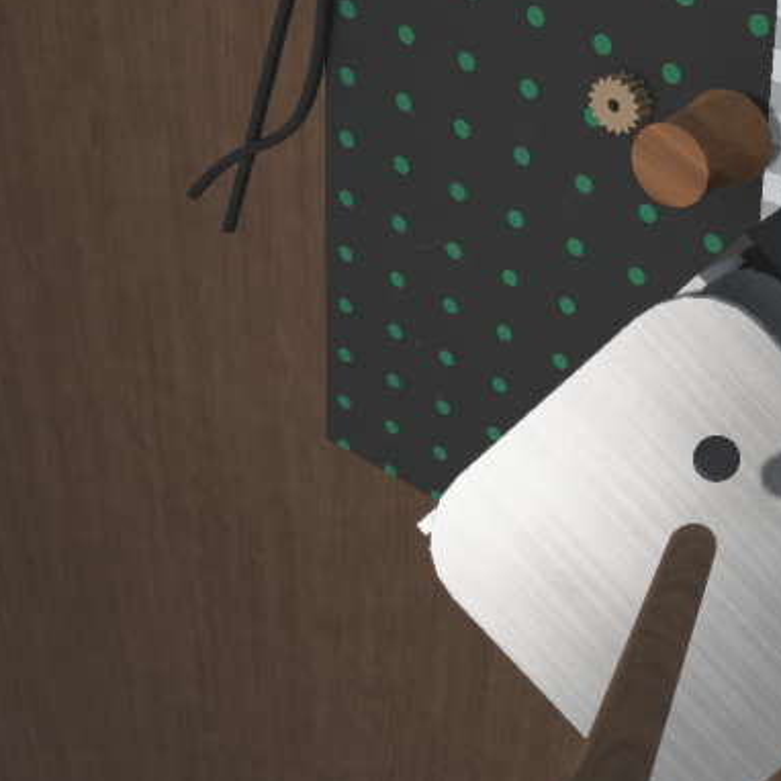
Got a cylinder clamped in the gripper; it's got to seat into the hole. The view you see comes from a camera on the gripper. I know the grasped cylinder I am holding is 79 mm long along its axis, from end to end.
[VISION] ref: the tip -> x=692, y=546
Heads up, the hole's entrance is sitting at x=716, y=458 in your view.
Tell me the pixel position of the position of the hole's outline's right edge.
x=740, y=458
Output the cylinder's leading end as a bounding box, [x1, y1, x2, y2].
[667, 523, 717, 570]
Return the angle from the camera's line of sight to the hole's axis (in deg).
25.7 degrees
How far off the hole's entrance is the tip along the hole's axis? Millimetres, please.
18 mm
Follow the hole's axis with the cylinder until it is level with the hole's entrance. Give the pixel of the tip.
x=717, y=506
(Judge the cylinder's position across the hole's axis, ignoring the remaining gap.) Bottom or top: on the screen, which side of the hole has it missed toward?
bottom
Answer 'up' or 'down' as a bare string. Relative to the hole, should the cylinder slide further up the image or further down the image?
up
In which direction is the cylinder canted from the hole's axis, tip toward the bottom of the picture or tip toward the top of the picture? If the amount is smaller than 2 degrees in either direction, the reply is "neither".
neither
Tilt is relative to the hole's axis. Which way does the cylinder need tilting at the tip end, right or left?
Right
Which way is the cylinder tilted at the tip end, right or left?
Left
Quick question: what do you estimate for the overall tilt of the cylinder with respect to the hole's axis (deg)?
7.5 degrees
